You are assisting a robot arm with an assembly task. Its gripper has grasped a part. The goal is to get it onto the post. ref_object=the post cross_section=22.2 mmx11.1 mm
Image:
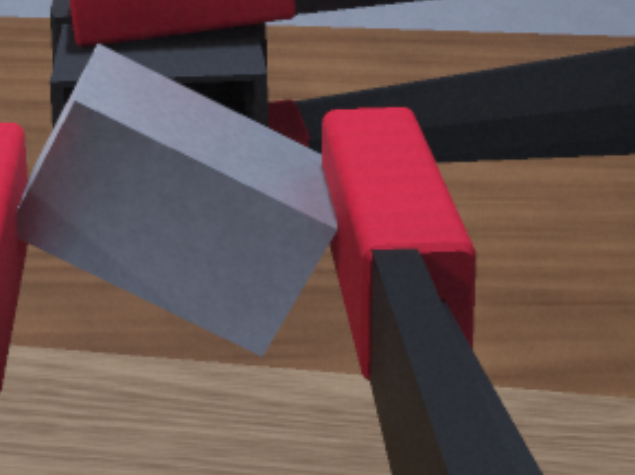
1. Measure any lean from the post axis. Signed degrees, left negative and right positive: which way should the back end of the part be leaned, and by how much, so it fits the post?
+5°

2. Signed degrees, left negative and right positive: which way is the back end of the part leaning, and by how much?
-5°

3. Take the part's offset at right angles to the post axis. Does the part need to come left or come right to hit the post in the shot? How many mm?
Left, 2.1 mm

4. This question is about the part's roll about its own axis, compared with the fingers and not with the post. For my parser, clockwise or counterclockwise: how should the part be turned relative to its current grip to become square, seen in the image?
counterclockwise

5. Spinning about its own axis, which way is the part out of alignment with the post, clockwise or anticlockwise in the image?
It's out clockwise.

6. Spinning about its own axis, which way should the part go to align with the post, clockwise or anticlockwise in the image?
It should go anticlockwise.

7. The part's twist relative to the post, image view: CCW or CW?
CW
